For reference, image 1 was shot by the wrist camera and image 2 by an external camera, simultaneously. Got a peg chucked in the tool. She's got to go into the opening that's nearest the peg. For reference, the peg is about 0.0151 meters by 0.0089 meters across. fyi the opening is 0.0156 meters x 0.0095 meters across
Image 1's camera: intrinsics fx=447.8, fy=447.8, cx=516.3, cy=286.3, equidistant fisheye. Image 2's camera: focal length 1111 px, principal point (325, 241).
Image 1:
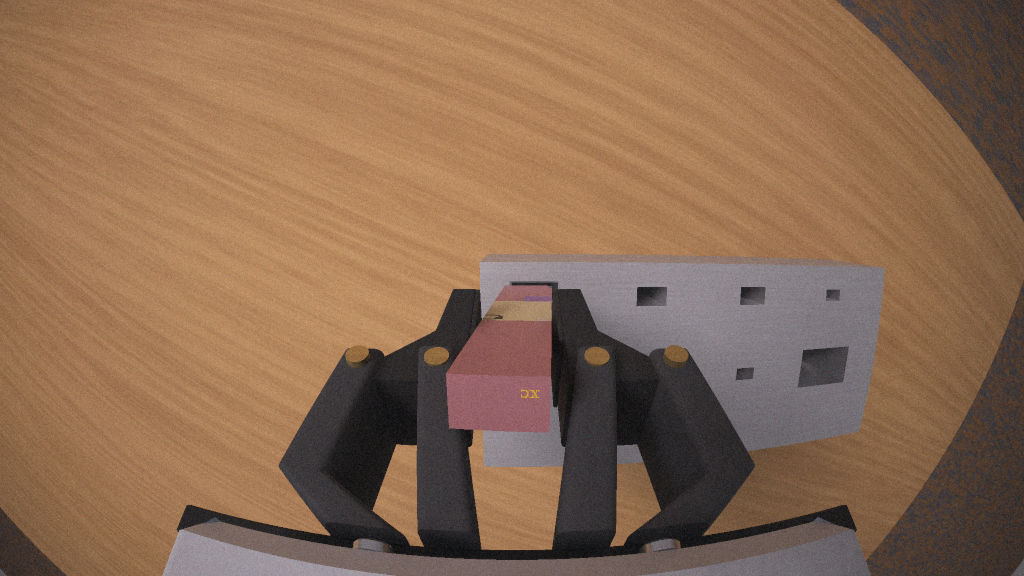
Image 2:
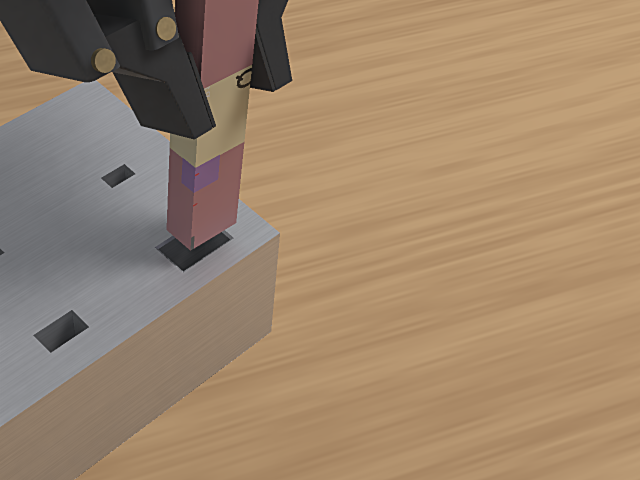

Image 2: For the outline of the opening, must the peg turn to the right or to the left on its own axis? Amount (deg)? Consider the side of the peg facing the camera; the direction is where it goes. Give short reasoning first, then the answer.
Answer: Across its tip, its midline runs from (178, 240) to (224, 213)
Matched to the opening, that would run from (178, 240) to (224, 213)
So it's rolled about 0°
=> 0°
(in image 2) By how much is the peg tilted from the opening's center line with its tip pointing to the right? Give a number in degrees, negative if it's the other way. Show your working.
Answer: Tip at (201, 226)
50 mm back along its center line: (212, 64)
If it were straight, that would be at (202, 73)
The difference has a component of 10.2 px to the right
At about 4.68 px/mm, that's 10.2 / 4.68 = 2.2 mm
Its back end leans asin(2.2 / 50) = 3° that way, so its tip points to the left
=> -3
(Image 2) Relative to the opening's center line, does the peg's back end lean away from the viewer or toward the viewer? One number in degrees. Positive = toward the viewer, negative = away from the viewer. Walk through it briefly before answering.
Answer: Tip at (201, 226)
50 mm back along its center line: (212, 64)
If it were straight, that would be at (202, 73)
The difference has a component of 10.6 px away from the viewer
At about 3.1 px/mm, that's 10.6 / 3.1 = 3.4 mm
Its back end leans asin(3.4 / 50) = 4° that way, so its tip points toward the viewer
=> -4
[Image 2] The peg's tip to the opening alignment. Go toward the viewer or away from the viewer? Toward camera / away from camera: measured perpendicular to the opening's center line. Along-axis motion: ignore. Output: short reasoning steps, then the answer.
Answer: Tip at (201, 226), opening at (194, 242)
Gap along the axis ≈ 4.5 mm
Pushed straight in, it lands at (201, 238)
Its miss has a component of 4.6 px away from the viewer
Scale that way ≈ 3.06 px/mm
Offset = 4.6 / 3.06 = 1.5 mm
=> Toward
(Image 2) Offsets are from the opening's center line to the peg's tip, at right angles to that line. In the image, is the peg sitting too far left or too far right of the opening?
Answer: Right
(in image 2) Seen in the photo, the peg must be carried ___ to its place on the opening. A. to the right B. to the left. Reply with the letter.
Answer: B
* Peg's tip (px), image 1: (528, 299)
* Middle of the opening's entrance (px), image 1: (534, 296)
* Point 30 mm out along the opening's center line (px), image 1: (539, 314)
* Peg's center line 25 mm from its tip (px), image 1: (523, 316)
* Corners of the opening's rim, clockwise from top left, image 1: (511, 282), (558, 282), (557, 310), (511, 310)
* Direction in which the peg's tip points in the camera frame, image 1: [0.08, -0.16, 0.98]
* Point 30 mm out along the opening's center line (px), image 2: (194, 158)
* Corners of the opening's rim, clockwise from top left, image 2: (158, 247), (205, 216), (230, 237), (183, 270)
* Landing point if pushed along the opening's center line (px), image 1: (528, 296)
